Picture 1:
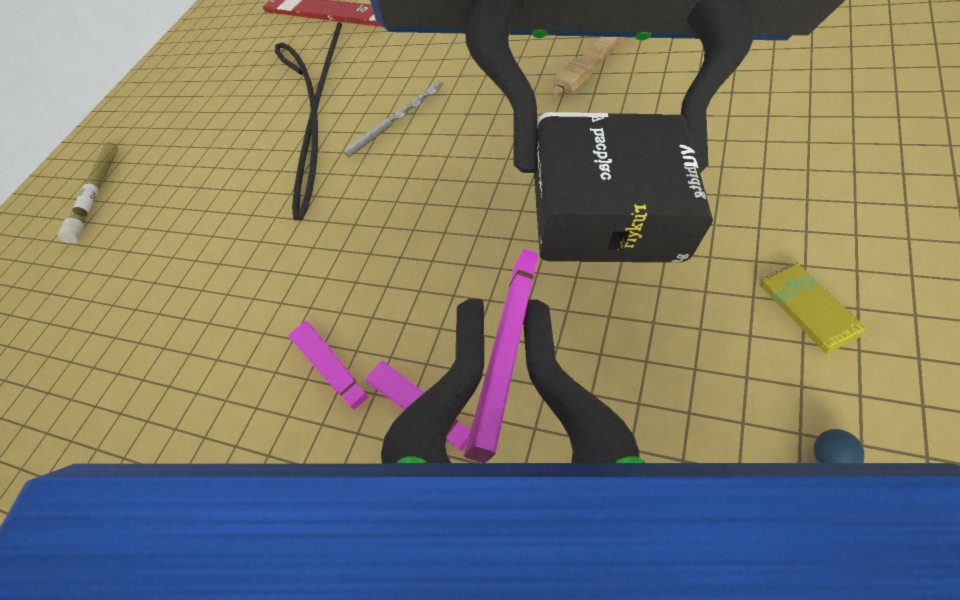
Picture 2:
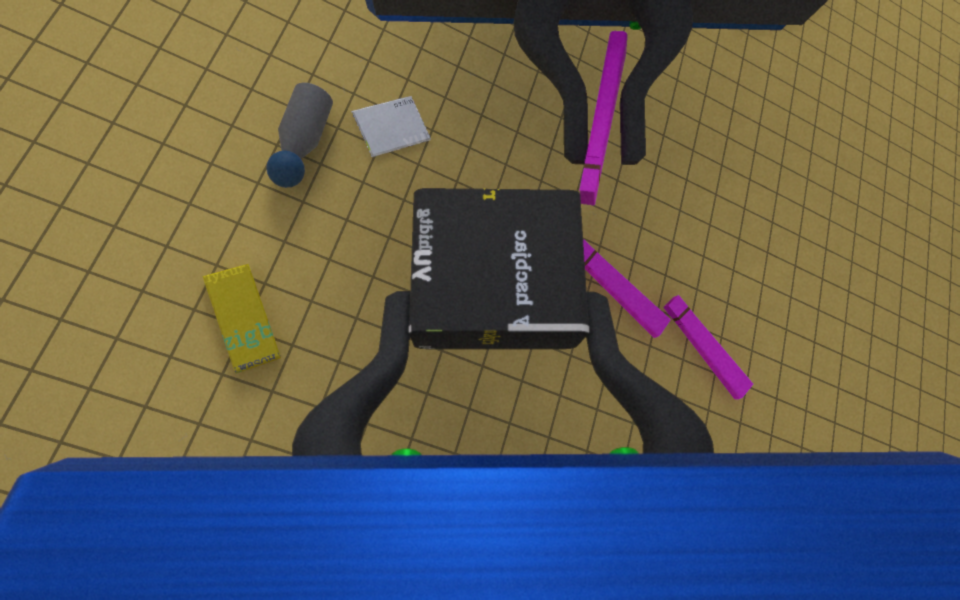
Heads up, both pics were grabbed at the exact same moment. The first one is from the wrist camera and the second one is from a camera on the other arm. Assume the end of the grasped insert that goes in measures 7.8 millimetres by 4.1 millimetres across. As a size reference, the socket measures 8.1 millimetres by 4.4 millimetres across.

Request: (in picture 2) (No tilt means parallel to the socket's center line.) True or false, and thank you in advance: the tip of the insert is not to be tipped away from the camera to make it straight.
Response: False
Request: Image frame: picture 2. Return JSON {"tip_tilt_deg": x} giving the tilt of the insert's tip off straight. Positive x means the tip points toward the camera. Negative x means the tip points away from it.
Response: {"tip_tilt_deg": 2}
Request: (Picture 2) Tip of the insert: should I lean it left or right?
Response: Right.
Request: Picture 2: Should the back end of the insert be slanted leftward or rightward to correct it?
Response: It should be slanted leftward.
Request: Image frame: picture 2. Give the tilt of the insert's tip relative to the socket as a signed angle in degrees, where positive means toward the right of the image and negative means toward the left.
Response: -14°
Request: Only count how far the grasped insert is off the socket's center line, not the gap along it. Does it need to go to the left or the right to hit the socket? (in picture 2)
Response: left
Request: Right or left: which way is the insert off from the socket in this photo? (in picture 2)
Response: It's off to the right.
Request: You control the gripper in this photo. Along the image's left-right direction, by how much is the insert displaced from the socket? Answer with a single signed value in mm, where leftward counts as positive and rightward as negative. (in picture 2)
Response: -23.2 mm
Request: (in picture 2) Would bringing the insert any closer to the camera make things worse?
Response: No
